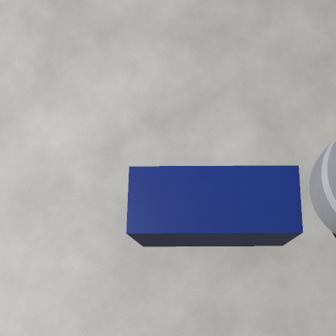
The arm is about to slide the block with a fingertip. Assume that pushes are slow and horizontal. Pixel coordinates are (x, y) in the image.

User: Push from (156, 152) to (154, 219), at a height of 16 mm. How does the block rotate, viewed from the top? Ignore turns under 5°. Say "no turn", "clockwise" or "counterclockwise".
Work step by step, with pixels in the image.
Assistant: In the image, it goes mostly down.
The center of mass is at (213, 210). Projected to the push's height, it's at (212, 215).
The push's line passes left of the center of mass.
Pushing down, left of the center of mass, turns it counterclockwise.
Answer: counterclockwise
